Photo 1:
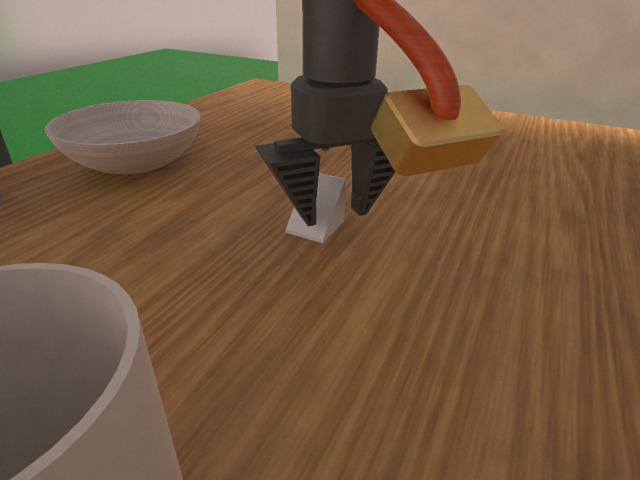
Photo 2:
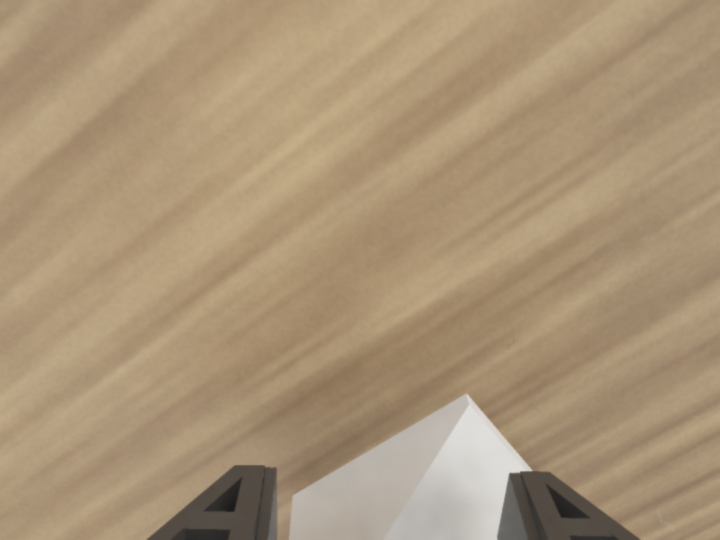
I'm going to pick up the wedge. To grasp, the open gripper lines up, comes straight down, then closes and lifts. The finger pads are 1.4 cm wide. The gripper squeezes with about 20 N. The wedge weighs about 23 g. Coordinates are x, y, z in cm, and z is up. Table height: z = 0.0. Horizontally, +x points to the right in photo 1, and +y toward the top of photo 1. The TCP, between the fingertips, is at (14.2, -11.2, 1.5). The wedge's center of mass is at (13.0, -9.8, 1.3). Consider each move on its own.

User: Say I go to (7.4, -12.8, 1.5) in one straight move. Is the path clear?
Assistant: No

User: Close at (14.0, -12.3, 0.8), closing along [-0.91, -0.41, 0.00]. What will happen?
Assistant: It slips out of the fingers as they lift.
